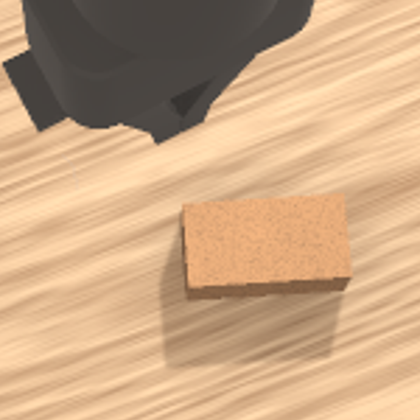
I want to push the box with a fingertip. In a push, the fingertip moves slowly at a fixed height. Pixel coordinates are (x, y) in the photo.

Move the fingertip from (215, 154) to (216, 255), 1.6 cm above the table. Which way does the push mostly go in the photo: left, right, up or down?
down

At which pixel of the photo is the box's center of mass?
(264, 247)

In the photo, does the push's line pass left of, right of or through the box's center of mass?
Left of it

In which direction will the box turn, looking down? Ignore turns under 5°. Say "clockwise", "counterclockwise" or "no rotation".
counterclockwise
